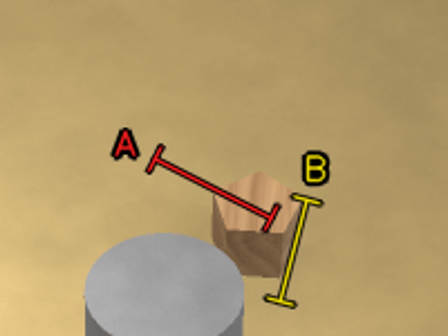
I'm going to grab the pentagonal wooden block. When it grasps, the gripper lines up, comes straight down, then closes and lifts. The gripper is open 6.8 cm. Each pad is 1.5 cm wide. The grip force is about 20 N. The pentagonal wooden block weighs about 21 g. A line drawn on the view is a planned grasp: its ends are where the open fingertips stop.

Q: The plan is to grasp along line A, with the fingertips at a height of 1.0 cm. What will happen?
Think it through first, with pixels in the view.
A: Open fingertips: [155, 159] and [271, 218]
Way in: a finger hits the pentagonal wooden block at [264, 198].
Answer: A finger hits the pentagonal wooden block on the way in.
